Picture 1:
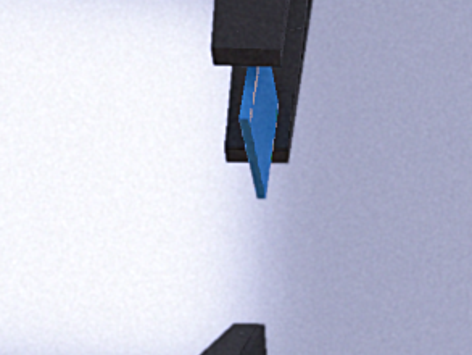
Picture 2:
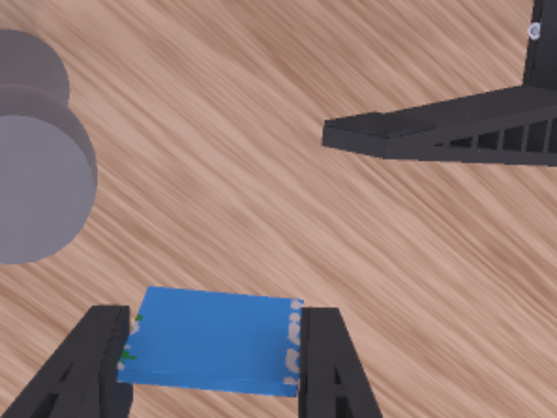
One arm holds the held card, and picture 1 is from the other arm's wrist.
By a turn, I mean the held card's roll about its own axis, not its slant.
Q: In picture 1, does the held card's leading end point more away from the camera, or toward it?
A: toward
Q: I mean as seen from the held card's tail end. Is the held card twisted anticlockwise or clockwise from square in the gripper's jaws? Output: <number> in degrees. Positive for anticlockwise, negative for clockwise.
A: -4.6
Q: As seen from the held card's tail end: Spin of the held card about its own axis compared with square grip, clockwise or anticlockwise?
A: clockwise
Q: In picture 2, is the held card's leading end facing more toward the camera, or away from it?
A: away
